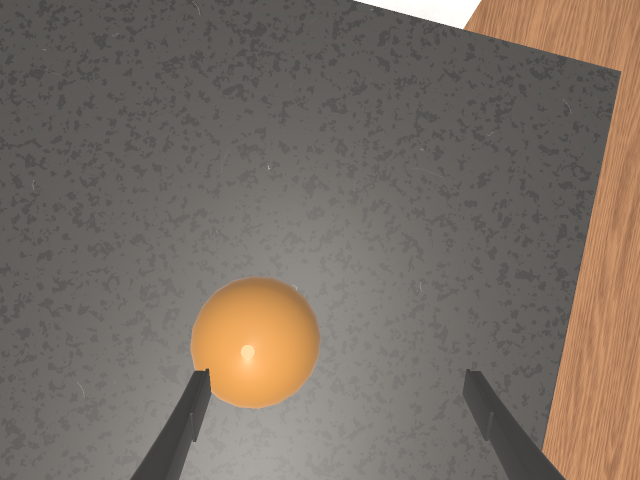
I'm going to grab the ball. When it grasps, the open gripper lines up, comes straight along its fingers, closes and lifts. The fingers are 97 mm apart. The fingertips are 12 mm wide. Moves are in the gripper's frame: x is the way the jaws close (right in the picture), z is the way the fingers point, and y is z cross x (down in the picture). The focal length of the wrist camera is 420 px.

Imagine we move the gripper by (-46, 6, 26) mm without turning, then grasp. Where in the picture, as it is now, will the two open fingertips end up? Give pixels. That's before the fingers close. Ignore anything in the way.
(120, 353) and (340, 354)

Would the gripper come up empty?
No
